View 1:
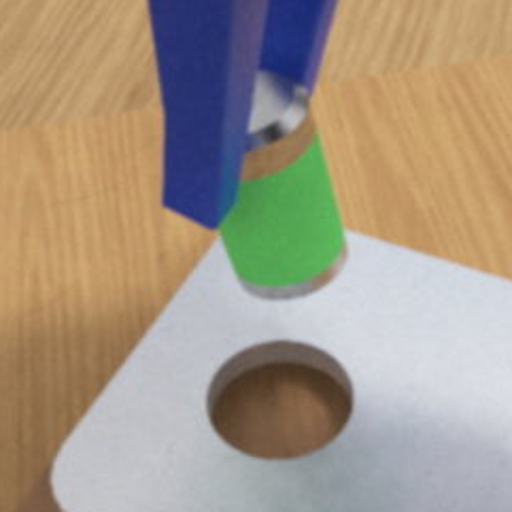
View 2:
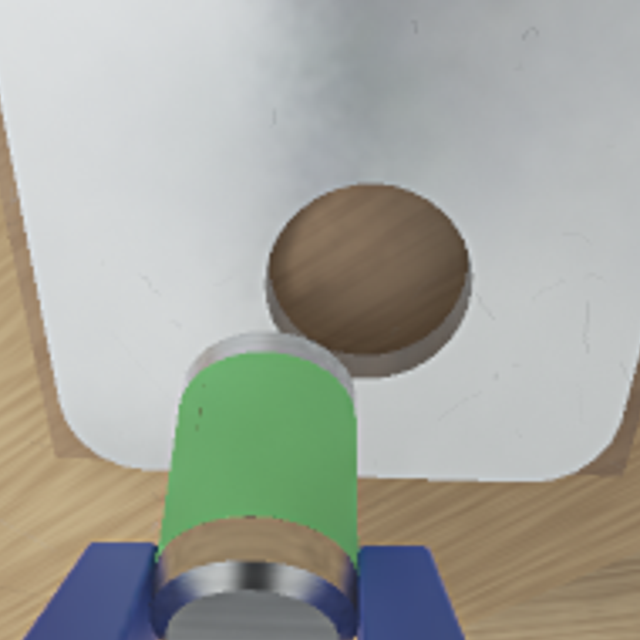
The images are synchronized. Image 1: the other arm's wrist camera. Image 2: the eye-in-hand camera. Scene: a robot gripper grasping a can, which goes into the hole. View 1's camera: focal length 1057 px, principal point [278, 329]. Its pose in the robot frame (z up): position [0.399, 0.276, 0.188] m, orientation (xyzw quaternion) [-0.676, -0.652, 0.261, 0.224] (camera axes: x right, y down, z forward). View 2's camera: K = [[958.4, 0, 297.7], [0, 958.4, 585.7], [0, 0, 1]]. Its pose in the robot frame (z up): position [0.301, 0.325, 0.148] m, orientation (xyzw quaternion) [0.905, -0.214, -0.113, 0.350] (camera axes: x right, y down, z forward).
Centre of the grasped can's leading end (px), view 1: [293, 266]
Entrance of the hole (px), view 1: [279, 397]
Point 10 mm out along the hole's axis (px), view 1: [276, 366]
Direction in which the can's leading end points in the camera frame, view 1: [0.24, 0.67, 0.70]
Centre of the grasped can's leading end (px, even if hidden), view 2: [269, 390]
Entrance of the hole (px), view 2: [367, 288]
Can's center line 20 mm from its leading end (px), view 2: [261, 511]
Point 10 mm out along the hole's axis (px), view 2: [367, 322]
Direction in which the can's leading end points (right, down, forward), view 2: [0.03, -0.81, 0.59]
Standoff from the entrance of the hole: 25.4 mm
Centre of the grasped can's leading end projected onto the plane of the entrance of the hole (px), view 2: [282, 297]
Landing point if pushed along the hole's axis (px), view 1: [299, 351]

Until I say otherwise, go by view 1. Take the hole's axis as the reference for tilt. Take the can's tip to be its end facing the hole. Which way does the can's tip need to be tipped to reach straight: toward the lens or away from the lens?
Away from the lens, by 4°.

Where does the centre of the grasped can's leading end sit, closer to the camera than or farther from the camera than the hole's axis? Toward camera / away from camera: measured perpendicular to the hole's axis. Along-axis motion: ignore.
Farther

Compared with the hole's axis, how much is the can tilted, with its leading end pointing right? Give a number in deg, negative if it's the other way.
+10

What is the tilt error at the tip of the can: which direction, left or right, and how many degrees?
Right, 10°
